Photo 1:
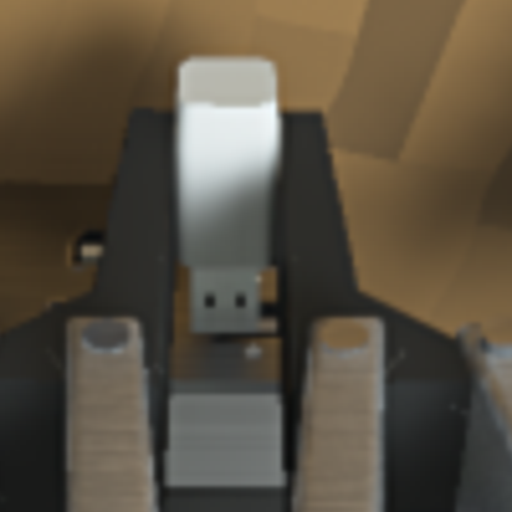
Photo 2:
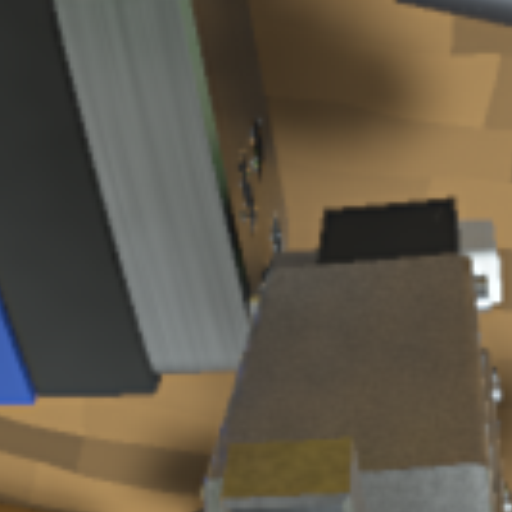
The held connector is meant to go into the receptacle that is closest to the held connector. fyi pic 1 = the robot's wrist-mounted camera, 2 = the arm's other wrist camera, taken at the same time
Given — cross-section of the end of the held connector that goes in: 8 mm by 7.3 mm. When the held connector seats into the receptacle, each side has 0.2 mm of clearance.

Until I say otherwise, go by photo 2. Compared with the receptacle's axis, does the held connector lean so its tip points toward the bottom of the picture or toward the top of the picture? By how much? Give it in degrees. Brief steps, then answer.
Tip at (274, 278)
30 mm back along its center line: (461, 263)
If it were straight, that would be at (461, 263)
The difference has a component of 0.3 px toward the bottom of the picture
At about 6.18 px/mm, that's 0.3 / 6.18 = 0.0 mm
Its back end leans asin(0.0 / 30) = 0° that way
Answer: 0°
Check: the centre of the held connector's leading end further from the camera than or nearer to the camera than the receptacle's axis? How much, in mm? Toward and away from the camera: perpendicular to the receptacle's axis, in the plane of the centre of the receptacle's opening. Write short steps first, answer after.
Photo 2: tip at (274, 278), receptacle at (268, 292)
Photo 1: tip at (225, 315), receptacle at (253, 319)
Let g be the gap along the axis, d the offset away from photo 2's camera, and s the offset downward in photo 2
s ≈ -2.2 mm
In photo 2 it looks 1.1 mm out along the axis: 0.98 g + 0.18 d = 1.1
In photo 1 it looks -3.5 mm across the axis (right is positive): 0.58 d + 0.82 s = -3.5
Solving: g = 1.7 mm, d = -2.9 mm
Answer: 2.9 mm nearer
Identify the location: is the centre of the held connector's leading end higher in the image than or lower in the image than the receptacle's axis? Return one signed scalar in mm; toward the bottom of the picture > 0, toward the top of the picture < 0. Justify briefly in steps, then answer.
Tip at (274, 278), receptacle at (268, 292)
Gap along the axis ≈ 1.6 mm
Pushed straight in, it lands at (264, 279)
Its miss has a component of 13.2 px toward the top of the picture
Scale that way ≈ 6.05 px/mm
Offset = 13.2 / 6.05 = 2.2 mm
Answer: -2.2
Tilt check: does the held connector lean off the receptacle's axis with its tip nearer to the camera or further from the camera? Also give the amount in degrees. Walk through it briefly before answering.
If it were straight, the held connector would be seen about 80° from end-on
It's seen about 80° from end-on
Its back end leans 80 - 80 = 0°
Answer: 0°
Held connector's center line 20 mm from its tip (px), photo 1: (226, 191)
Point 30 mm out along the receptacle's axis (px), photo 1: (256, 128)
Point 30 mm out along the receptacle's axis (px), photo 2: (452, 277)
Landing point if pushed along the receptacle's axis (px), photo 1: (225, 325)
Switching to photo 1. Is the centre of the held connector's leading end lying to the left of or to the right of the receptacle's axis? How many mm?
3.5 mm left
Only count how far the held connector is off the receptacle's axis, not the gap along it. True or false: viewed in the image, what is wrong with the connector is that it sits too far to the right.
False
